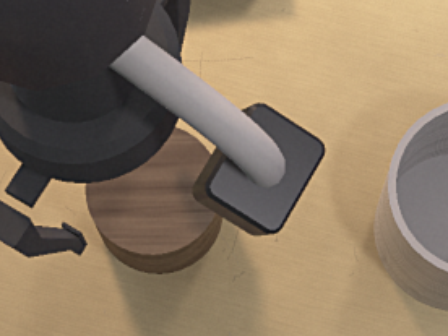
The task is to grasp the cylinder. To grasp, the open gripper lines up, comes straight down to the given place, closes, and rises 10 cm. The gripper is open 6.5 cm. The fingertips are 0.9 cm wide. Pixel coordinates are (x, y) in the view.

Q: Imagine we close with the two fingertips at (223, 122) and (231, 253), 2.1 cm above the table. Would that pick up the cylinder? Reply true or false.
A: false
